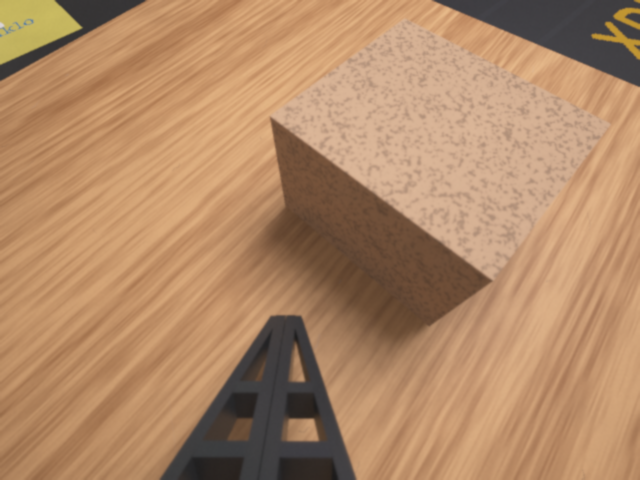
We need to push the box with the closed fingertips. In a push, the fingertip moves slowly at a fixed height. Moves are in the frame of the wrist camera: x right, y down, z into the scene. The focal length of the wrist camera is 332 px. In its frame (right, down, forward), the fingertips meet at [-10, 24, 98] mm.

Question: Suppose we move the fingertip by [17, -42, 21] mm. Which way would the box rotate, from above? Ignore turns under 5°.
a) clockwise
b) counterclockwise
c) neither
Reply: a
